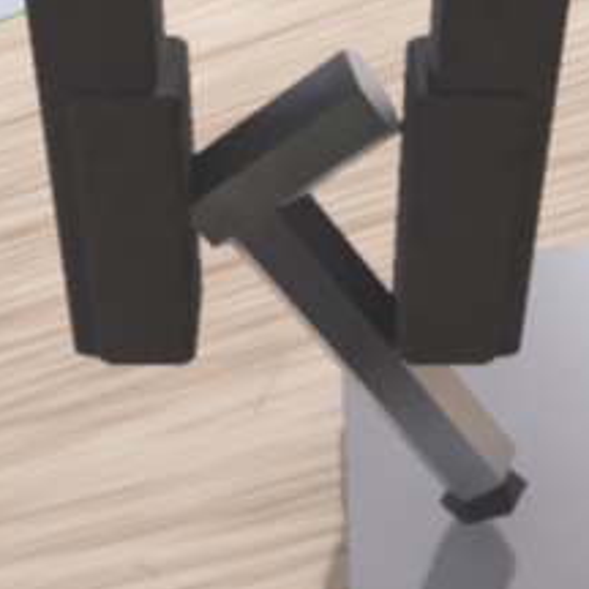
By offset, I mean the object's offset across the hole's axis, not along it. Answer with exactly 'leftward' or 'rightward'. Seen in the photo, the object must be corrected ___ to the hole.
leftward
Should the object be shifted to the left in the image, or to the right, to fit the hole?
It should be shifted to the left.
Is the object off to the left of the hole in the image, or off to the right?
It's off to the right.
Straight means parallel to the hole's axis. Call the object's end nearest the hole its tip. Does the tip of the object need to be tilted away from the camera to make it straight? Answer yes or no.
yes
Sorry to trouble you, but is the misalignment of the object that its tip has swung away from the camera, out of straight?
No
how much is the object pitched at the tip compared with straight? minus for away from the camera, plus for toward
+2.3°
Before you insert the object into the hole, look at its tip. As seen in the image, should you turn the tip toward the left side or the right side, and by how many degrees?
The left side, 18.7 degrees
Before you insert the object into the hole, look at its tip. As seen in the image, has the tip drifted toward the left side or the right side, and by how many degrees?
The right side, 18.7 degrees
